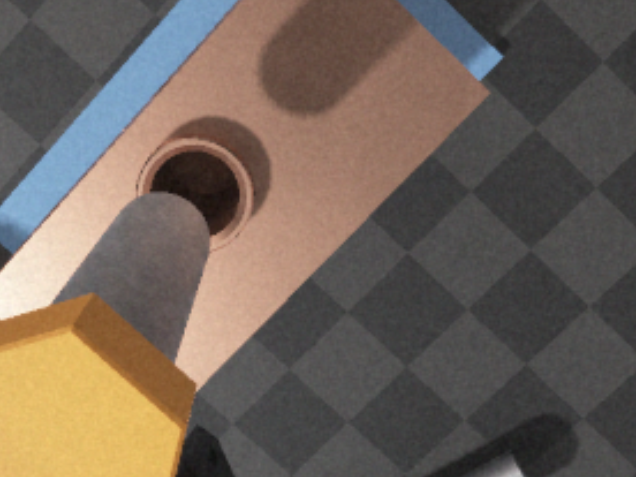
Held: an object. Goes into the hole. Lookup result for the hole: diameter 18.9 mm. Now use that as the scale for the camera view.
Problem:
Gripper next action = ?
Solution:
Shift the object 4.1 mm to the right and 1.5 mm toward the top of the picture. Then slide it straight in.
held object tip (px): (160, 241)
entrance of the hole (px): (194, 197)
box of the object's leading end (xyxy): [110, 192, 210, 290]
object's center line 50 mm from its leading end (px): (122, 315)
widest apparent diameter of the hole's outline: 91 px
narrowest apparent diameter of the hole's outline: 88 px
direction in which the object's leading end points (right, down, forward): [0.08, -0.27, 0.96]
